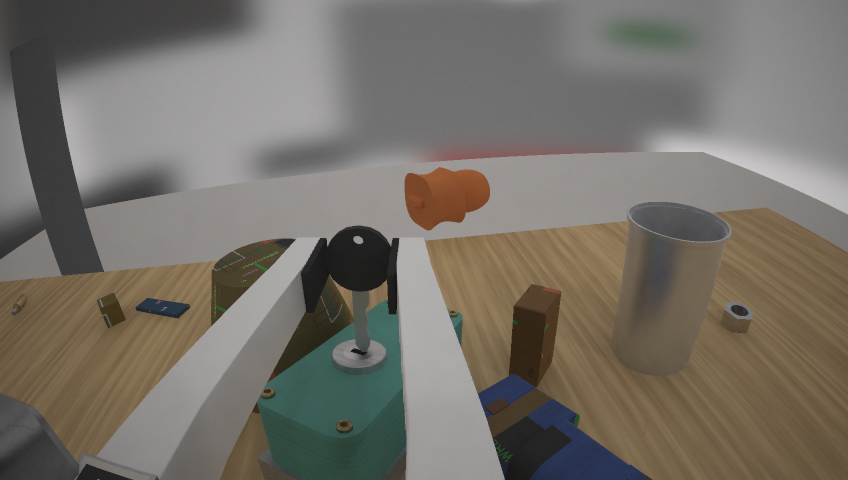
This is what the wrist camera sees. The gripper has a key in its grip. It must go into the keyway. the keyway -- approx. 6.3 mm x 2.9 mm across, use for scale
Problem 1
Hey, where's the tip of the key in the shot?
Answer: (364, 349)

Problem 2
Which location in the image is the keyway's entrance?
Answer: (358, 351)

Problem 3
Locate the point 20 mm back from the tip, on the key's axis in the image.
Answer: (361, 304)

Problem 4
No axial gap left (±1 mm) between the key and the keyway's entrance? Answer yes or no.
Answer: Yes

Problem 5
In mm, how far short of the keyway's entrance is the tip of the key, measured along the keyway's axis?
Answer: 0.2 mm

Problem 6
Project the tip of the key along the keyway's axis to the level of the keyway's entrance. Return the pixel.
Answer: (364, 350)

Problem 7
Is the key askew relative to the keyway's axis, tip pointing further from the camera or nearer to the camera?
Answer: Further

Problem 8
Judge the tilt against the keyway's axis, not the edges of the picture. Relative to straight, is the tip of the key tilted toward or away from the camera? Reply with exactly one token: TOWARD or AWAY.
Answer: AWAY

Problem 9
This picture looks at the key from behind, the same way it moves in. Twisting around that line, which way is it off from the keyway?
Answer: Counterclockwise.

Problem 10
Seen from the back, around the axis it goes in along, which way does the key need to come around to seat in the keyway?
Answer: Clockwise

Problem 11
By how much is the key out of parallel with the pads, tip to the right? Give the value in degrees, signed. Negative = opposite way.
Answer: 0

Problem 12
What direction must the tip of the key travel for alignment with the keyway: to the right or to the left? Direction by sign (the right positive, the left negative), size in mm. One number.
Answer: -2.2

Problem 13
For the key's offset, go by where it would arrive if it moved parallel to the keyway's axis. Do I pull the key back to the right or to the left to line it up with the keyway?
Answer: left

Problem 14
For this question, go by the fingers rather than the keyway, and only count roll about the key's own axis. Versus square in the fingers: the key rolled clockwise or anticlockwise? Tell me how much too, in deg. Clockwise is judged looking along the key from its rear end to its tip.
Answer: Unclear from this view: somewhere between 12° clockwise and 18° anticlockwise. A closer look or another angle would help.
